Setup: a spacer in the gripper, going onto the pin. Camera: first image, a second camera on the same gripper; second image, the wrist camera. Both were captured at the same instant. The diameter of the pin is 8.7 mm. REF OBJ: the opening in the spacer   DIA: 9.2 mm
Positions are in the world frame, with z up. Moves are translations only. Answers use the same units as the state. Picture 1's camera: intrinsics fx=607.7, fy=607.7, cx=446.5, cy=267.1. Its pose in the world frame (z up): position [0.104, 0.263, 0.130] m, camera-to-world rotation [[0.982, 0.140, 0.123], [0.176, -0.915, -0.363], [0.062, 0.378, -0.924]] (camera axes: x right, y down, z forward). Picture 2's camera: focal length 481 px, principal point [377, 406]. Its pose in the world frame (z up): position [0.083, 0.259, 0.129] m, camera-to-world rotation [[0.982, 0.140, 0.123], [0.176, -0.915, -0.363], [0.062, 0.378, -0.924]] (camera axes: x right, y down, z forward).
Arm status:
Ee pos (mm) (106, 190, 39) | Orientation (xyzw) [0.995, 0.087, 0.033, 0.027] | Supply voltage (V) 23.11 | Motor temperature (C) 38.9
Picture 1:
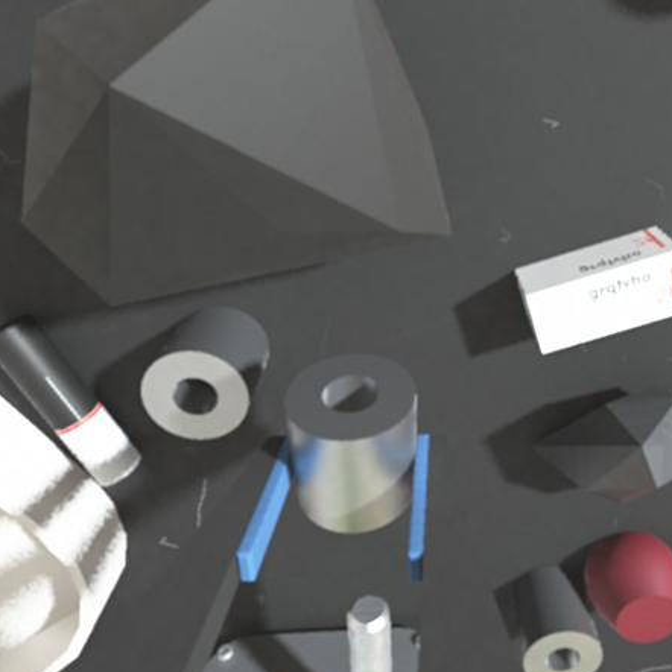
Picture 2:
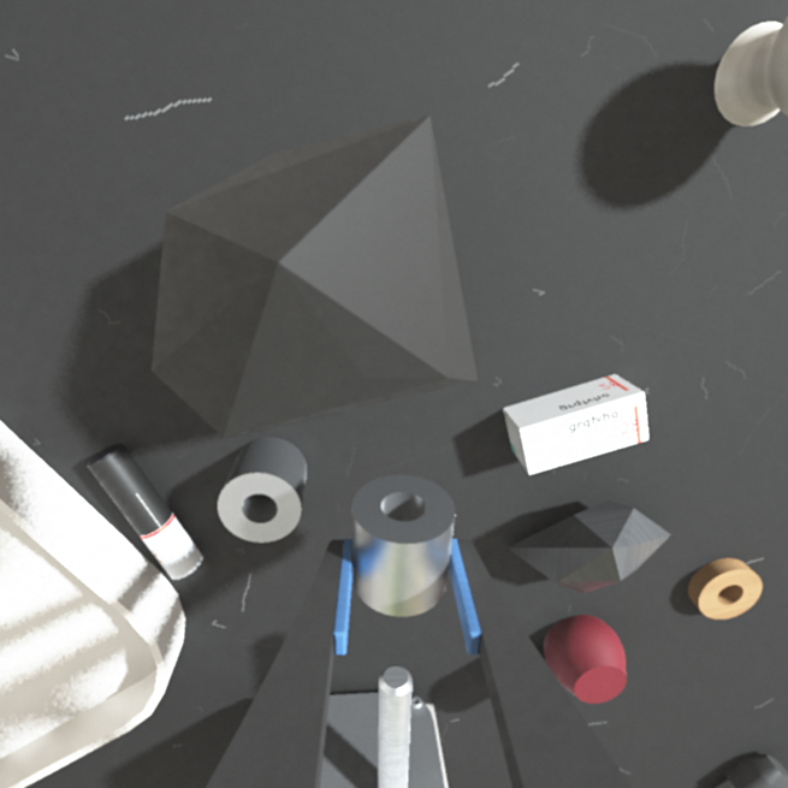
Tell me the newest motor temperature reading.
38.9 C
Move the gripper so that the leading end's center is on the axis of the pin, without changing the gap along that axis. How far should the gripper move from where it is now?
(0, 0, -3)
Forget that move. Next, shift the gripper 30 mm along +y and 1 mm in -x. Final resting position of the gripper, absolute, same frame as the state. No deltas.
(105, 220, 39)
